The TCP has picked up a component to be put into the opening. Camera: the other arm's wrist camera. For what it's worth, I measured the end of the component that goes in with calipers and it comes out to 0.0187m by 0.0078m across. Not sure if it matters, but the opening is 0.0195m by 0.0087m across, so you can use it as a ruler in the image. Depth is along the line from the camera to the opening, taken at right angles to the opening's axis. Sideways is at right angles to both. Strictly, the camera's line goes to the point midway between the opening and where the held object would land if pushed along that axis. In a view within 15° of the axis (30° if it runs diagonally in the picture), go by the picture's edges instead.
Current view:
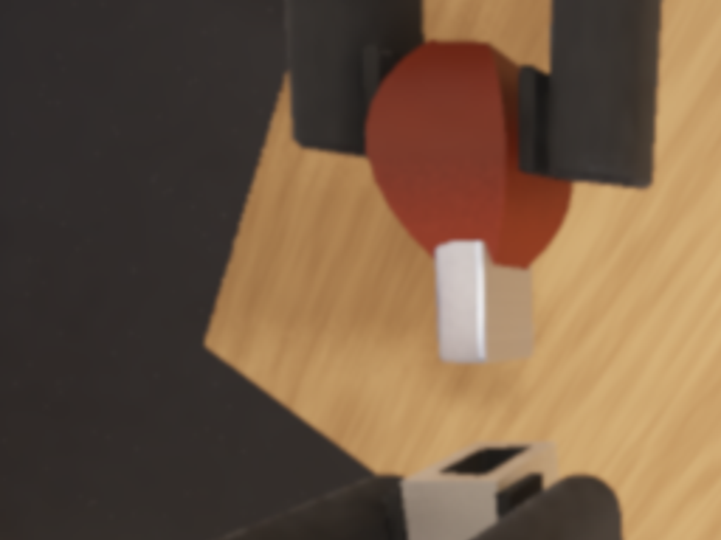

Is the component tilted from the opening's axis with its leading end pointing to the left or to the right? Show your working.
Leading end at [486, 359]
30 mm back along its center line: [480, 158]
If it were straight, that would be at [466, 155]
The difference has a component of 14.6 px to the right
At about 7.44 px/mm, that's 14.6 / 7.44 = 2.0 mm
Its back end leans asin(2.0 / 30) = 4° that way, so its leading end points to the left
=> Left

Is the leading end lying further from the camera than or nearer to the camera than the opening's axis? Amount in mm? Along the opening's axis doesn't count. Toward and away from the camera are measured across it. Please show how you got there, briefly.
Leading end at [486, 359], opening at [485, 459]
Gap along the axis ≈ 17.1 mm
Pushed straight in, it lands at [497, 466]
Its miss has a component of 7.7 px nearer to the camera
Scale that way ≈ 1.48 px/mm
Offset = 7.7 / 1.48 = 5.2 mm
=> Nearer, 5.2 mm

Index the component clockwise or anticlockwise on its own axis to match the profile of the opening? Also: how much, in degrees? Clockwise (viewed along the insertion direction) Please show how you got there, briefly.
Across its leading end, its midline runs from [462, 358] to [511, 360]
Matched to the opening, that would run from [462, 358] to [511, 360]
So it's rolled about 0°
=> 0°

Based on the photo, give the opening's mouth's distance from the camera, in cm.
14.8 cm

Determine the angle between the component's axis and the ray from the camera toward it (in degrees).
87°
